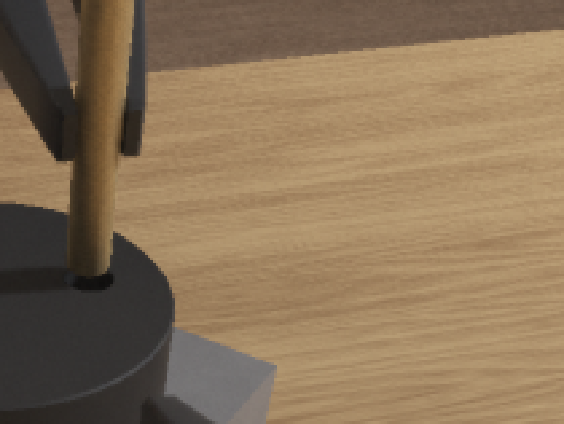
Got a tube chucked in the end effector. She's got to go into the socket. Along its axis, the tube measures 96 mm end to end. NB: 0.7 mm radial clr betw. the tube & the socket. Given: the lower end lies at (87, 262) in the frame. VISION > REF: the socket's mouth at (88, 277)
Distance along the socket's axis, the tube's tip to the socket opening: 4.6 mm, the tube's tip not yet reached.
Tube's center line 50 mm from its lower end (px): (100, 100)
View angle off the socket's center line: 58 degrees
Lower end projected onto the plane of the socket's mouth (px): (86, 277)
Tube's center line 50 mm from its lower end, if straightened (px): (102, 81)

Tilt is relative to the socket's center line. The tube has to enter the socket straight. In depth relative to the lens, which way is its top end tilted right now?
Toward the lens

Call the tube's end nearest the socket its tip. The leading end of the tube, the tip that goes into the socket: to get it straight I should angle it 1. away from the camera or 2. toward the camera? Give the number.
2

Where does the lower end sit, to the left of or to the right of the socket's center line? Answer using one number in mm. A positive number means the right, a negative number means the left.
-0.5
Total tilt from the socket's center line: 11 degrees
